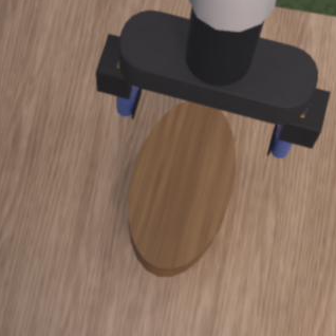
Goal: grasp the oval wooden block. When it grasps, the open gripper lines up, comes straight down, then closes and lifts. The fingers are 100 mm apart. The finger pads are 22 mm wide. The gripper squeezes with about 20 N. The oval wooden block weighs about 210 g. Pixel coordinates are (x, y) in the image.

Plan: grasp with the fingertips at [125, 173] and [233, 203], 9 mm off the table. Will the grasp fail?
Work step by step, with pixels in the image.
Way in: clear.
The fingers overlap it by 23 mm from their tips.
Width at the pads: 87 mm
Once gripped, the pads press on it head-on.
Weight: about 210 g
Center of mass: [181, 186], 0 mm horizontally from the middle of where it's gripped
The pads can hold that.
Answer: No
